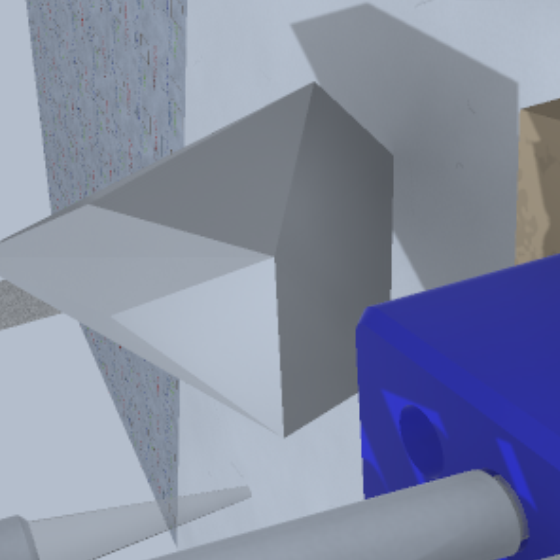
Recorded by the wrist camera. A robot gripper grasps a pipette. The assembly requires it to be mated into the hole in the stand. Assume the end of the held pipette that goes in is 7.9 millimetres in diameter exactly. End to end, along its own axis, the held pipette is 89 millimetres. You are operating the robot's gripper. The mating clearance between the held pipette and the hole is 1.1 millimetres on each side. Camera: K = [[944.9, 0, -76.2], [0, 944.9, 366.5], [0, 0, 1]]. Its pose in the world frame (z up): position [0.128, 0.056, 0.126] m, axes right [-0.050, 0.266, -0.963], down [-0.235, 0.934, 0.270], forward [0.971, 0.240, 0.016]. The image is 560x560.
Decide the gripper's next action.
It's lined up and straight, so guide it straight in.

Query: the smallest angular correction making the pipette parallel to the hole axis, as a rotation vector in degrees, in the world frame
[0, 0, 0]
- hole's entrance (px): [420, 441]
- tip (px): [249, 491]
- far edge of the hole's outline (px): [404, 446]
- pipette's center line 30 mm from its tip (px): [31, 551]
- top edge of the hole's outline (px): [406, 405]
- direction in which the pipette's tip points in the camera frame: [0.96, -0.27, -0.02]
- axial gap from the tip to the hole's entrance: 23.6 mm
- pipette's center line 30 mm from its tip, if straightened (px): [31, 551]
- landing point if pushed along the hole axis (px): [421, 443]
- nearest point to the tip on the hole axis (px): [248, 489]
